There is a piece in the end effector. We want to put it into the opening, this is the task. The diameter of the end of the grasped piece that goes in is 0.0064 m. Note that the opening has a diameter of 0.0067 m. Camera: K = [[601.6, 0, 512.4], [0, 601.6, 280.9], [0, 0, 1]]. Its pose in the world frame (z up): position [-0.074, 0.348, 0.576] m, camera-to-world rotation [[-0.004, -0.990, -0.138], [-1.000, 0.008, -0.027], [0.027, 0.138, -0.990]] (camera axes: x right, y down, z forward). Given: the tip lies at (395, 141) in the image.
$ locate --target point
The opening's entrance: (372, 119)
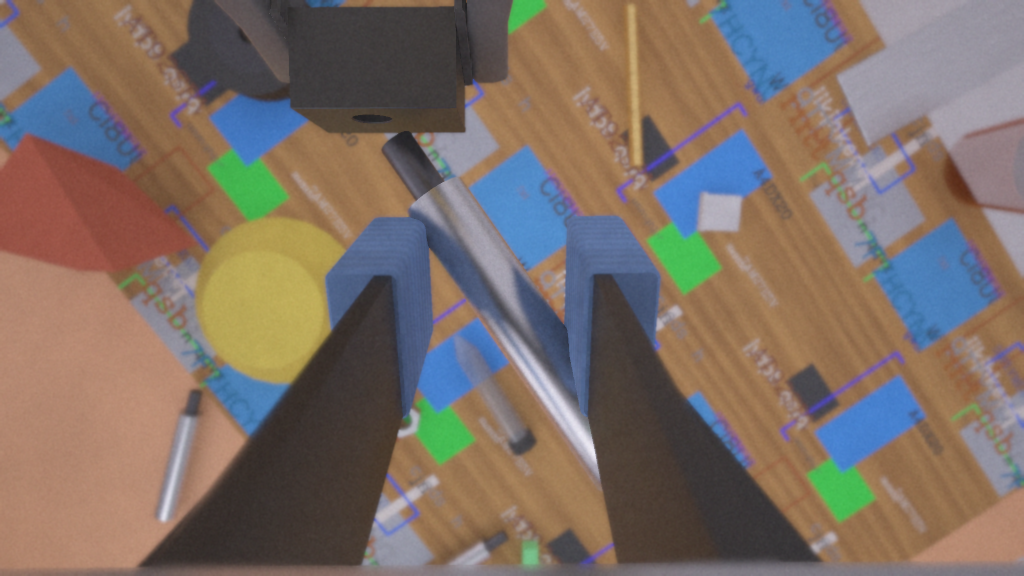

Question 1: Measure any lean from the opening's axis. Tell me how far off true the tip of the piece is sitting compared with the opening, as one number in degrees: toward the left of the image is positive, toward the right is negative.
33°
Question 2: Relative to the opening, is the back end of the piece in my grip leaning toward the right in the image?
Yes
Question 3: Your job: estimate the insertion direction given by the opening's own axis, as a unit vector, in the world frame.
[1.00, 0.00, -0.09]
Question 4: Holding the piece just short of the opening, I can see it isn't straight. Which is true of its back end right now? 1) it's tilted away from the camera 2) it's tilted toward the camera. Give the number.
2
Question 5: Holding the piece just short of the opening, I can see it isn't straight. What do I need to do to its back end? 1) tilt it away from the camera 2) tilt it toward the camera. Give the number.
1
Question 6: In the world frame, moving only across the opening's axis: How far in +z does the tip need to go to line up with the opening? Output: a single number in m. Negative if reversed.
0.002
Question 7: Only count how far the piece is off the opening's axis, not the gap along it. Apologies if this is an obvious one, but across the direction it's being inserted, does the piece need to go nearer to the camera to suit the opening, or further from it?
nearer
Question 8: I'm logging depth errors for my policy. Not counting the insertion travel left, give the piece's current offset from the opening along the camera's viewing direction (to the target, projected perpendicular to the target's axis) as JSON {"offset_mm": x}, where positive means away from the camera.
{"offset_mm": 2}
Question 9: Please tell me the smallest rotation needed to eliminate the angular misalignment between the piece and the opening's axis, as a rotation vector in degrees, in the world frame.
[-3, -4, -34]
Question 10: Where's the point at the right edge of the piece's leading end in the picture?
(410, 132)
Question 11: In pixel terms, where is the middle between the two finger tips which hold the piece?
(498, 276)
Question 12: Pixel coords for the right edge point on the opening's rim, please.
(392, 120)
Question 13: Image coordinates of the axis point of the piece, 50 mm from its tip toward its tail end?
(556, 372)
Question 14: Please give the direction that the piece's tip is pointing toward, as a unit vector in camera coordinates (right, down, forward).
[-0.57, -0.82, 0.01]
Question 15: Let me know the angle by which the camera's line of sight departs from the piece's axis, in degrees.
73°
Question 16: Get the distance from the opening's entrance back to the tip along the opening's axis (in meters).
0.003 m
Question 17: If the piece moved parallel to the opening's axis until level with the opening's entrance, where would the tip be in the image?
(395, 121)
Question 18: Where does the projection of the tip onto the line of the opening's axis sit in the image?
(373, 139)
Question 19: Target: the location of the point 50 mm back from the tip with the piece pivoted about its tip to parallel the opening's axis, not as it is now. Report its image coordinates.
(400, 419)
